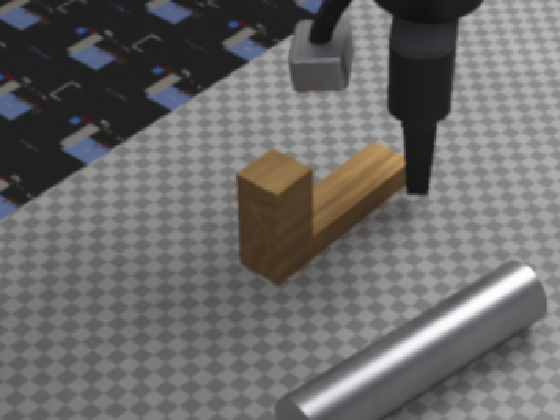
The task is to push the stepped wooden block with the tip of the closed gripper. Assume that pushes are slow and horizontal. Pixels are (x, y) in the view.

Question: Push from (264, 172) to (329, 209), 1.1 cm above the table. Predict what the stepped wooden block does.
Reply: It slides, and turns clockwise by about 25° (seen from above).
